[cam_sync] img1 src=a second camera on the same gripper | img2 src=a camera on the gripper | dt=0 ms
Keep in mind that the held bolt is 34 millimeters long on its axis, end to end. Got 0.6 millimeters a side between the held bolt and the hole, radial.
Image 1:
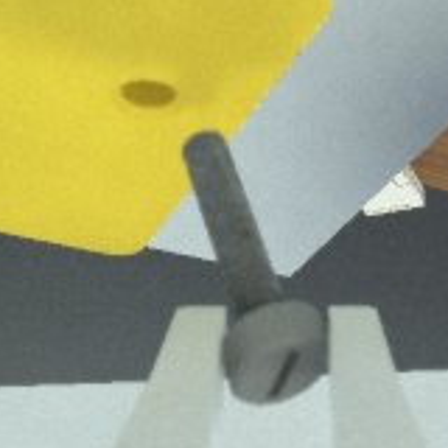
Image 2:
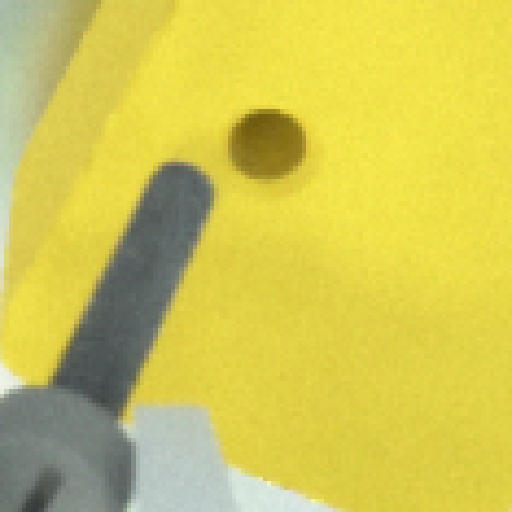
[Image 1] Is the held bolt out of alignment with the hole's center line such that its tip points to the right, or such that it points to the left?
left

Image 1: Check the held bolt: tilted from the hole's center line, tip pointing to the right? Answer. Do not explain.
no
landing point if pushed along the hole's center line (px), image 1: (206, 102)
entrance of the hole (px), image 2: (268, 152)
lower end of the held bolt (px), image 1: (202, 145)
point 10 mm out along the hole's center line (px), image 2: (280, 211)
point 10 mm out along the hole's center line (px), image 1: (138, 167)
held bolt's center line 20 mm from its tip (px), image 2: (105, 356)
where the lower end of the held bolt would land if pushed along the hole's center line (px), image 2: (179, 149)
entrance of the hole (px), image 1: (147, 101)
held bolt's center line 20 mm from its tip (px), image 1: (246, 269)

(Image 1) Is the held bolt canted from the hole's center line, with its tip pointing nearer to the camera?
no

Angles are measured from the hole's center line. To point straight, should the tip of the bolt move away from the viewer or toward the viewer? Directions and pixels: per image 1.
toward
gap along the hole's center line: 6.6 mm
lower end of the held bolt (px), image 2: (183, 187)
